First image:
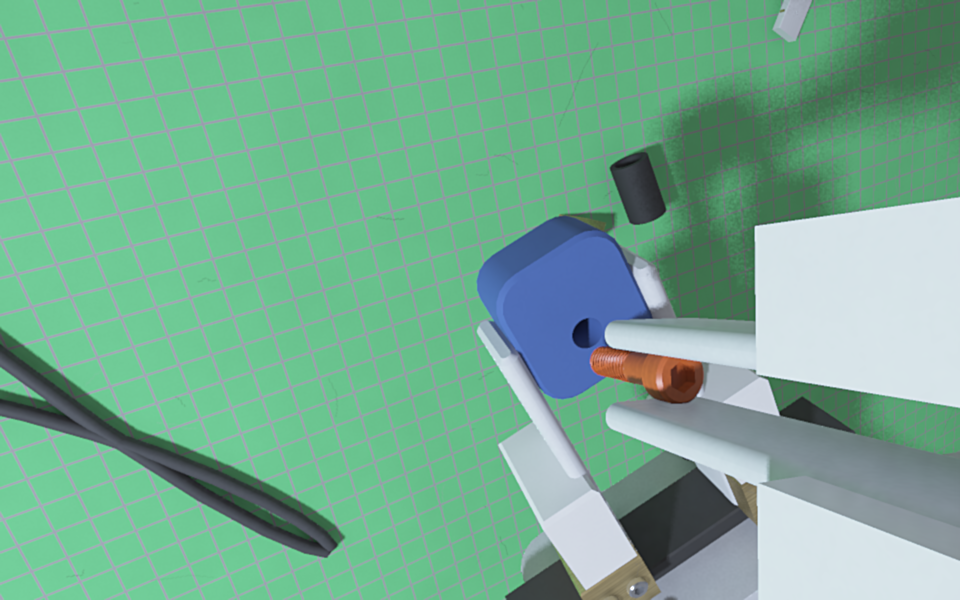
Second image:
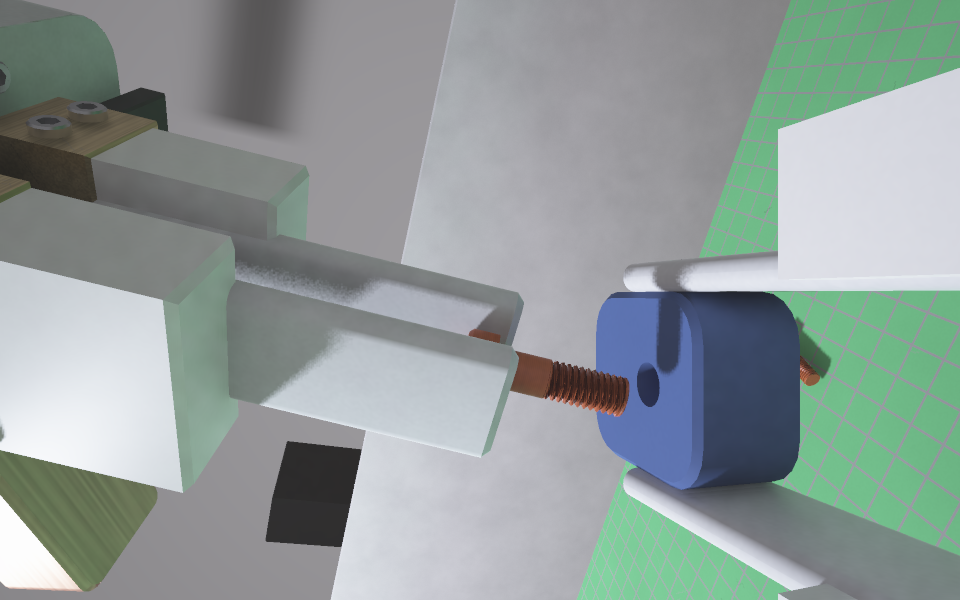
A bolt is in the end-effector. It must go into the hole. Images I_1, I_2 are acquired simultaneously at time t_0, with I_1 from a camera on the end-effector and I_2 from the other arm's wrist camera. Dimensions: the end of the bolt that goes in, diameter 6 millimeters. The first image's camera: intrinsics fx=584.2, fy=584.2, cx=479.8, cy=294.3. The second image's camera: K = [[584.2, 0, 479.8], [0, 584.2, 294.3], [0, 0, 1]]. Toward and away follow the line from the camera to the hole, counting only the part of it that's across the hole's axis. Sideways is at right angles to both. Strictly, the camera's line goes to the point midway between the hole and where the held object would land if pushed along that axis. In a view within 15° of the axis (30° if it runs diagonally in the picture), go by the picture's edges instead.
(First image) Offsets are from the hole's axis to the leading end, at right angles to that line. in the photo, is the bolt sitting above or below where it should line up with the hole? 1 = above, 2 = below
2

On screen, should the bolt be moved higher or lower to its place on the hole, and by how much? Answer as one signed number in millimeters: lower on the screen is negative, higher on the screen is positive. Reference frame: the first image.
+2.1 mm

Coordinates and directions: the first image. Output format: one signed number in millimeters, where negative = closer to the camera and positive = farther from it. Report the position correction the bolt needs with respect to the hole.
-2.9

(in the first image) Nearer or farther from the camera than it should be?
farther

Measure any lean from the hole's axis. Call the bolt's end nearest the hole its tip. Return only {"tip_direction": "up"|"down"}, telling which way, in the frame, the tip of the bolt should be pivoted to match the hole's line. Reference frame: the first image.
{"tip_direction": "up"}

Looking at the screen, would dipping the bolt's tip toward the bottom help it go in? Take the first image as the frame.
No

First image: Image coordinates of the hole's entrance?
[587, 333]

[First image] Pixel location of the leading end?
[602, 360]

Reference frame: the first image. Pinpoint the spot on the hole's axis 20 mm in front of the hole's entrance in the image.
[636, 376]

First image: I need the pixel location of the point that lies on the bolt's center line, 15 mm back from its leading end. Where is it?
[648, 369]

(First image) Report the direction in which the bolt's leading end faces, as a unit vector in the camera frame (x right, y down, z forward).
[-0.34, 0.00, 0.94]

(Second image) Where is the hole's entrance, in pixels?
[647, 384]

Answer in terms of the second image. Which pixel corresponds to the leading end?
[622, 397]

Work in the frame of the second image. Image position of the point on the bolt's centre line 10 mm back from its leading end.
[556, 381]

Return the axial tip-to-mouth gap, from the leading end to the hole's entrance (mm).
6.0

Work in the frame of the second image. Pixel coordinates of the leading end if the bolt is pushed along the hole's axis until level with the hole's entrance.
[659, 395]

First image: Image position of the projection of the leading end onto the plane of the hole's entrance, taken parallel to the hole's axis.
[589, 348]
